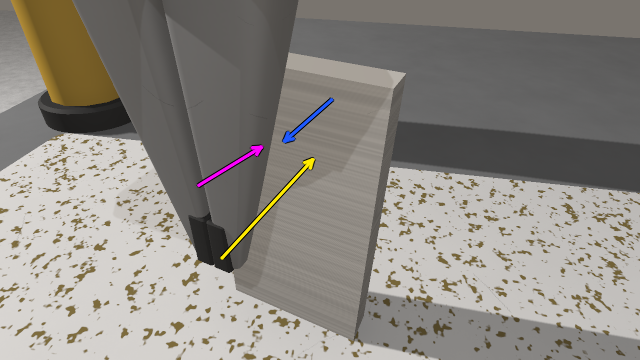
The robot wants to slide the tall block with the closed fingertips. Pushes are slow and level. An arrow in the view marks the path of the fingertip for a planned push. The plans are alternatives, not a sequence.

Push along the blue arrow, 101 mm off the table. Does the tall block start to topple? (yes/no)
yes

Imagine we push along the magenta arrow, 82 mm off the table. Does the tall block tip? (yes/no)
yes
